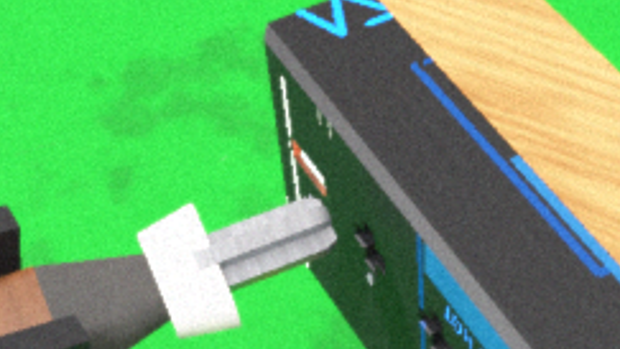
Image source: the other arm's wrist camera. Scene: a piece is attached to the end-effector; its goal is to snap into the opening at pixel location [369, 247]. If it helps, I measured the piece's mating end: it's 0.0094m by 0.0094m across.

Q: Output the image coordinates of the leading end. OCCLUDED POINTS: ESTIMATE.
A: [328, 221]
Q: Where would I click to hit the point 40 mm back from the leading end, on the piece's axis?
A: [87, 313]
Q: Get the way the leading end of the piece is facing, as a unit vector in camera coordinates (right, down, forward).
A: [0.91, -0.36, 0.21]
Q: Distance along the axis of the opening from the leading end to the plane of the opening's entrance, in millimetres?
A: 6 mm
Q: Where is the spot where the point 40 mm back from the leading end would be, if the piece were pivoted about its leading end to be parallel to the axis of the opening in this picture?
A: [93, 324]
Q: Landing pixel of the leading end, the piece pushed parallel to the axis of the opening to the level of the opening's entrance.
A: [360, 208]
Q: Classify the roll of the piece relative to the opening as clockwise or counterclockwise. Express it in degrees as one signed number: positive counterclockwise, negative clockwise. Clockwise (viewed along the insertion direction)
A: -20.5
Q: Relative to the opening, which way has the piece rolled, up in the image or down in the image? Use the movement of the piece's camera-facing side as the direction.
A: down
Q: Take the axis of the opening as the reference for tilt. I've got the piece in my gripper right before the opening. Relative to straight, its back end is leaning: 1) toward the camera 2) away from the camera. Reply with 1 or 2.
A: 2
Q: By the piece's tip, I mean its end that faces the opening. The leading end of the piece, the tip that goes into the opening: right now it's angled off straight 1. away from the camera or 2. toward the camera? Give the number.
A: 2
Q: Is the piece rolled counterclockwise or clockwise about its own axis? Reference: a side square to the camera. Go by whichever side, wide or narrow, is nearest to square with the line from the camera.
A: counterclockwise
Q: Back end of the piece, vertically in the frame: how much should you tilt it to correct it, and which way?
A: 2.8°, down
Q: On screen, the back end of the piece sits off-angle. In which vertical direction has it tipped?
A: Up
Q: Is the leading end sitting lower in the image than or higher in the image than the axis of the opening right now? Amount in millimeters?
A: higher, 6 mm
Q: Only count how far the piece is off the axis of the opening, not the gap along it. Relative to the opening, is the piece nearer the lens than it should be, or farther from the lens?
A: Nearer
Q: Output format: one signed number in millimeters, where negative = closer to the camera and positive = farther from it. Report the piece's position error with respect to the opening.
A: -4
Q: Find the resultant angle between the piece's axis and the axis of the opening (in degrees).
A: 7.4°
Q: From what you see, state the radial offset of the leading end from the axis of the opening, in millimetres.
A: 8 mm
